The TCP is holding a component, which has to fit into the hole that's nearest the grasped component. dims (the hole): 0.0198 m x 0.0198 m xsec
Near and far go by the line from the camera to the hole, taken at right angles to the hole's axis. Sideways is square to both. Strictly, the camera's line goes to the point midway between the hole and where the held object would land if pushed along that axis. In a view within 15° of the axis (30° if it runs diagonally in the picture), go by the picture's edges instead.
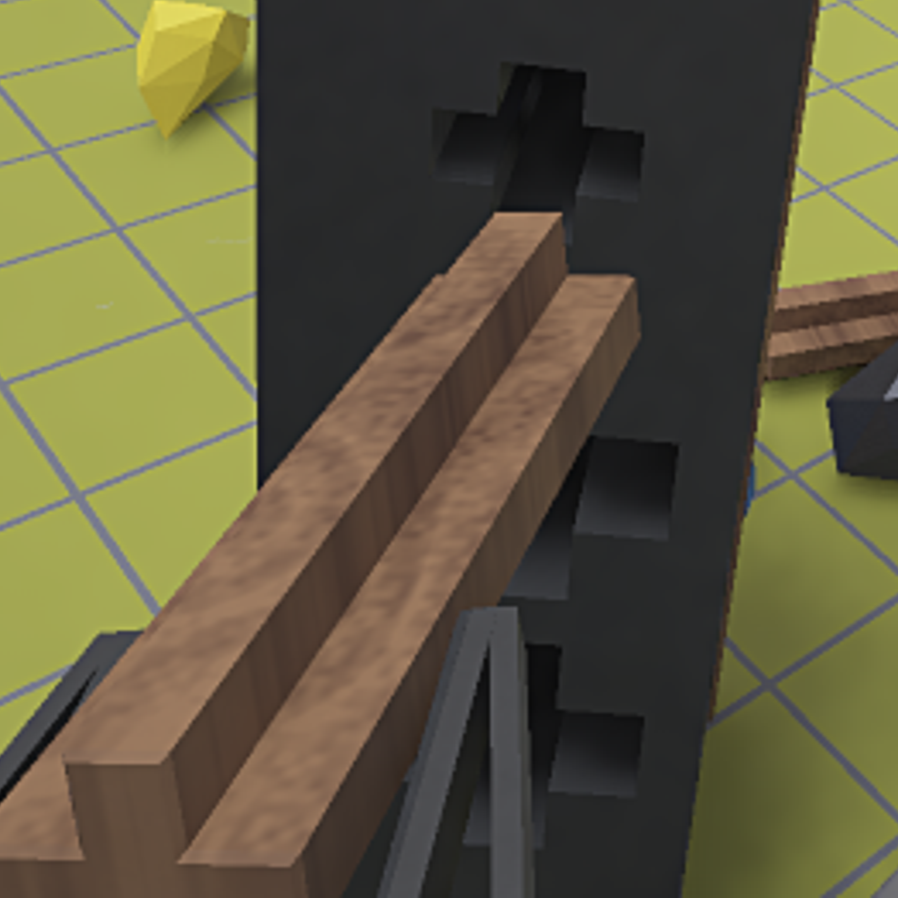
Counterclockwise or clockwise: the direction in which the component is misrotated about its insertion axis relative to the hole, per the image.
counterclockwise

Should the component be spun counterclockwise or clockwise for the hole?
Clockwise

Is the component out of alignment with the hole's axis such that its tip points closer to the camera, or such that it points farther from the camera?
farther

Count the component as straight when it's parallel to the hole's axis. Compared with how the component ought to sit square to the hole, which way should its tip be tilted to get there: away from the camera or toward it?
Toward it

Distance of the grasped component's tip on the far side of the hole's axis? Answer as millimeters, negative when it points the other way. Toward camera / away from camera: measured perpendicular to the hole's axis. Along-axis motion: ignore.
+2

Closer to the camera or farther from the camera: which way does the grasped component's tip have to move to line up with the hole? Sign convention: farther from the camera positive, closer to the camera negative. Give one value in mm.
-2

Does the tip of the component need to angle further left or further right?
Further left

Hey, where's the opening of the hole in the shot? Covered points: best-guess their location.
(536, 155)

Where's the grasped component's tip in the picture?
(540, 303)

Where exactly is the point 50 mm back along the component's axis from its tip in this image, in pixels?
(267, 707)

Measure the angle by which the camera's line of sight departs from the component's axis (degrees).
33.0°

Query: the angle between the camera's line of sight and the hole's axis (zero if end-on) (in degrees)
34.7°

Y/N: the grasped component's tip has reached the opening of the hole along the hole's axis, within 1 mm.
no

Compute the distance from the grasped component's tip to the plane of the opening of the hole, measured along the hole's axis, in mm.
18 mm

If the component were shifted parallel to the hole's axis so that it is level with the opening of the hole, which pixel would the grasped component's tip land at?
(574, 184)

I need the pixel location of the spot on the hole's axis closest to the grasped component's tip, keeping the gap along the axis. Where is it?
(497, 272)

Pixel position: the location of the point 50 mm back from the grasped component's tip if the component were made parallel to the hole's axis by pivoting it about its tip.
(388, 822)
